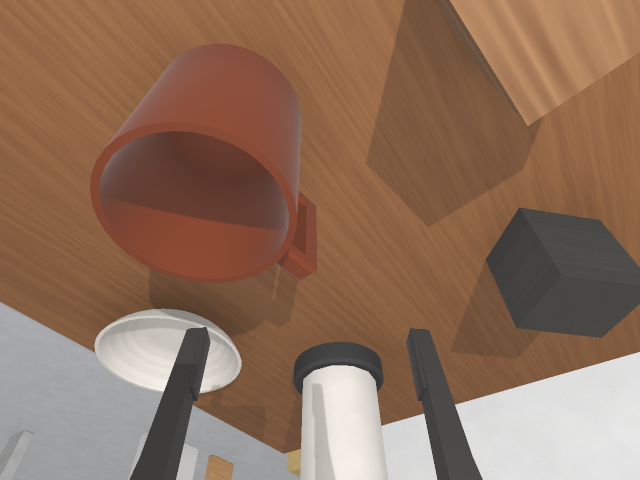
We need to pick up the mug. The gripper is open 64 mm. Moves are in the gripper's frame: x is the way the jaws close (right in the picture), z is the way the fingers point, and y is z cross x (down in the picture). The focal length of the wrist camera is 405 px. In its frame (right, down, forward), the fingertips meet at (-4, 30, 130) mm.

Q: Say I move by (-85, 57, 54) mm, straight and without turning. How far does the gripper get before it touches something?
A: All the way
